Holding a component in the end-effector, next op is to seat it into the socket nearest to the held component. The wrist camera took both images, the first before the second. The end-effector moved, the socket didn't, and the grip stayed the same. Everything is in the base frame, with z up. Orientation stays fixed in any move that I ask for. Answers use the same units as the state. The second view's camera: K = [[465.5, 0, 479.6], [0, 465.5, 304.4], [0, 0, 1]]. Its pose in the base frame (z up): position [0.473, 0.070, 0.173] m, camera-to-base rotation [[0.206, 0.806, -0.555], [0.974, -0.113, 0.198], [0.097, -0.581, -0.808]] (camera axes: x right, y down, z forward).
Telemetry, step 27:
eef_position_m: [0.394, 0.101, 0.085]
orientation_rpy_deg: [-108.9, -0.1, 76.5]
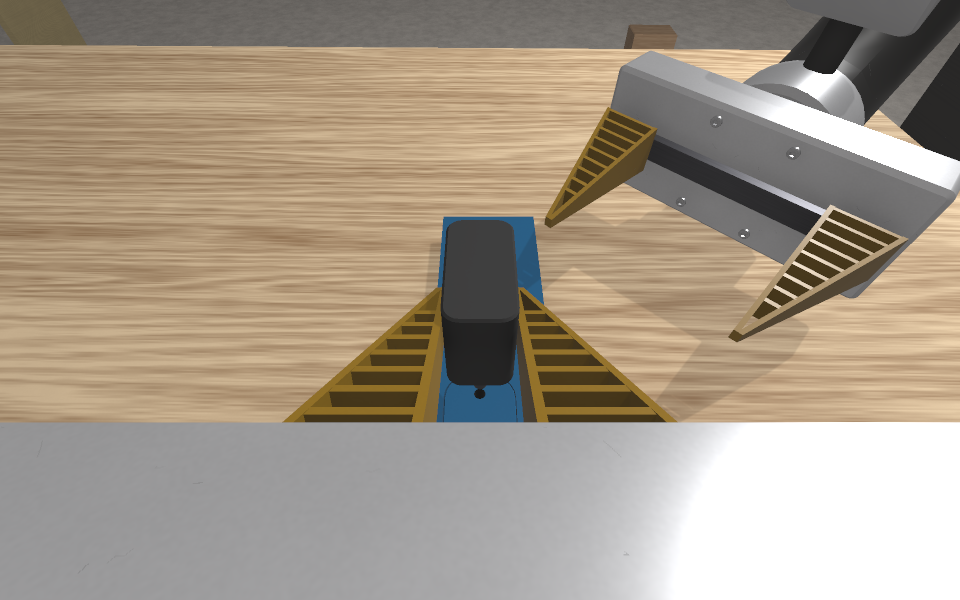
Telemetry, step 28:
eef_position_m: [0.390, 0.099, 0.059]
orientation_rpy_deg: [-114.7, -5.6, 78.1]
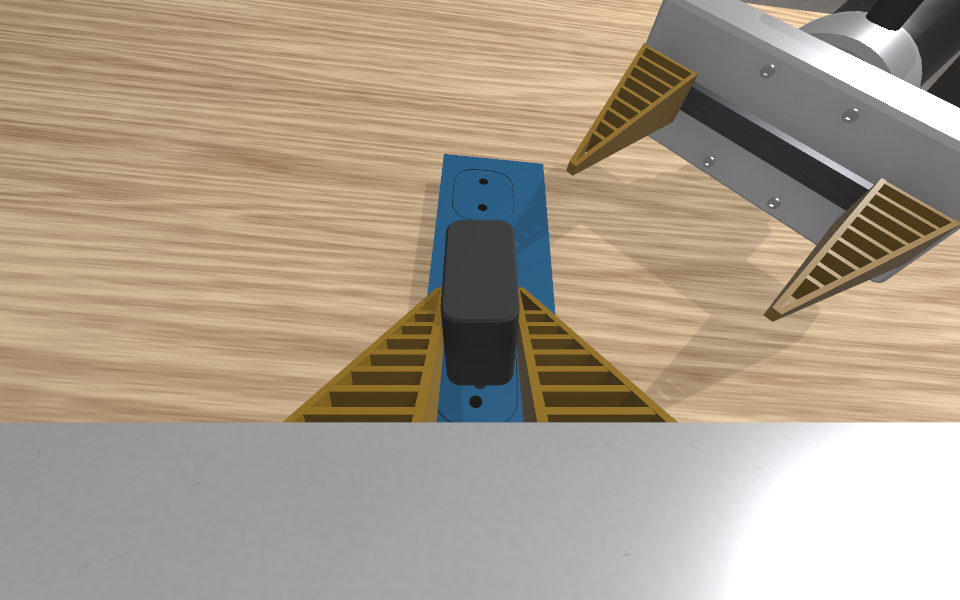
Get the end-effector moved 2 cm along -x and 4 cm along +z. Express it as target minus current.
[-0.020, 0.000, 0.040]
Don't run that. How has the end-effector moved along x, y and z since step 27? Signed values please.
[-0.004, -0.002, -0.026]
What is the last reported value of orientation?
[-114.7, -5.6, 78.1]
